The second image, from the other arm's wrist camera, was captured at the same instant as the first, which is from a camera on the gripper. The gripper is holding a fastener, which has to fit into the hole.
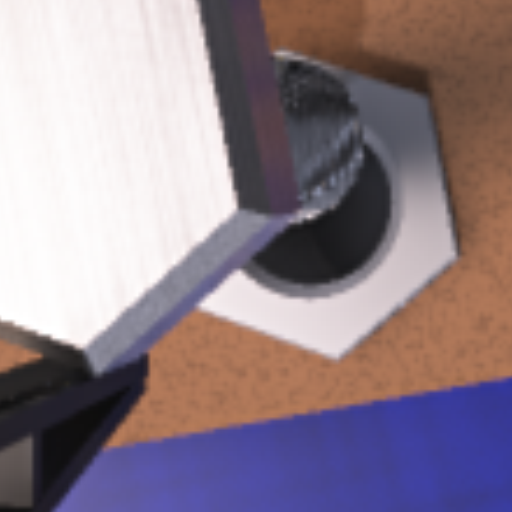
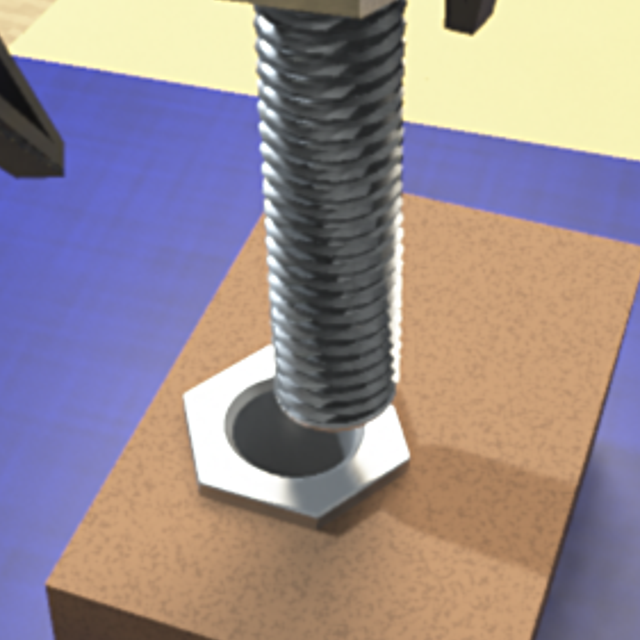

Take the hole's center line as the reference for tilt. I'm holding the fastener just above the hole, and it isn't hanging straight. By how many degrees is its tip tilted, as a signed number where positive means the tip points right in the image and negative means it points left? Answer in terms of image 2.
4°
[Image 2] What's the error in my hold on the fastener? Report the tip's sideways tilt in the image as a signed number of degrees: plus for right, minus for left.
4°
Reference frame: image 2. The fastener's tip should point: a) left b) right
a
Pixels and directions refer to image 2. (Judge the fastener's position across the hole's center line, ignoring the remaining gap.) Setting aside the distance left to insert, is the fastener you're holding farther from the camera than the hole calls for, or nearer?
Nearer
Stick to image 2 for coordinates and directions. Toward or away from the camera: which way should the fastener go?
Away from the camera
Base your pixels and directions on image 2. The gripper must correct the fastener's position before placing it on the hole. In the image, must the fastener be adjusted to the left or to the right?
To the left
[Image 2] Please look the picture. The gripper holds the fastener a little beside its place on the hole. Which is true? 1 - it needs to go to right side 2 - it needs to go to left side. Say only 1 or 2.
2
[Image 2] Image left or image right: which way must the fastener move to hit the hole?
Image left
